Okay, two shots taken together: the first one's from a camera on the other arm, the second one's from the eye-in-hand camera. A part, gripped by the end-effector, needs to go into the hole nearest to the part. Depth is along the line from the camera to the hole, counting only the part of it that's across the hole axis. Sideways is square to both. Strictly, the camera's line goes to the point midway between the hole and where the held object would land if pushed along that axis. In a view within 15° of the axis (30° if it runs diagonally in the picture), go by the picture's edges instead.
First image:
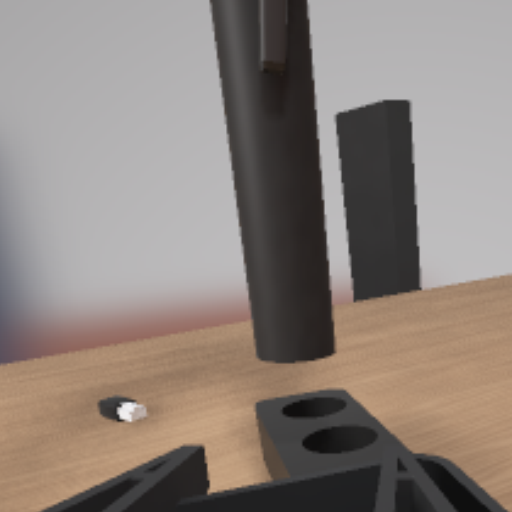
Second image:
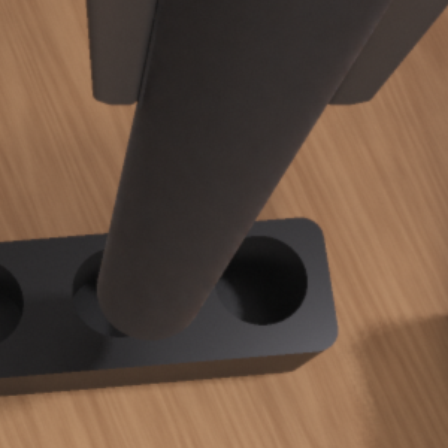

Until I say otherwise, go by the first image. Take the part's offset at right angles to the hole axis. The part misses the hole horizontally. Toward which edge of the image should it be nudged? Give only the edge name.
right
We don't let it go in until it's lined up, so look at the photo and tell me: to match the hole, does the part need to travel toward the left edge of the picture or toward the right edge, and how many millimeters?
Toward the right edge, 12.9 mm
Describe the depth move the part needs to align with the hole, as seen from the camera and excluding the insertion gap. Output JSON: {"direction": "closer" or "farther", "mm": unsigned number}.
{"direction": "farther", "mm": 5.4}
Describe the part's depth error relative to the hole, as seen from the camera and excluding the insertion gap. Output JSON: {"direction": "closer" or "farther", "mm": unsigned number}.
{"direction": "closer", "mm": 5.4}
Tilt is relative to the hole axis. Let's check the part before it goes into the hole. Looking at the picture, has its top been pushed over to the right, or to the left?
Right
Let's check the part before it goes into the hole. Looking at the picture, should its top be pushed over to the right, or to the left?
Left
